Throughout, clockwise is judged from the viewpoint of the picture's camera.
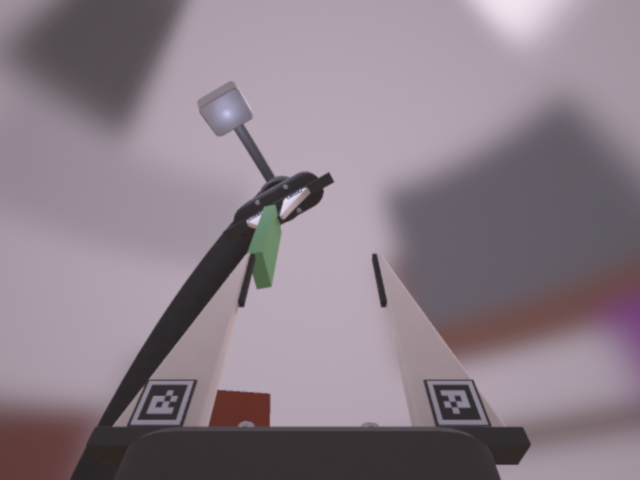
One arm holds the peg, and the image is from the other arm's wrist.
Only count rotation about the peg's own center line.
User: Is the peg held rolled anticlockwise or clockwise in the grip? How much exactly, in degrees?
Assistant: clockwise, 18°

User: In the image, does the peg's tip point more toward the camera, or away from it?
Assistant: toward
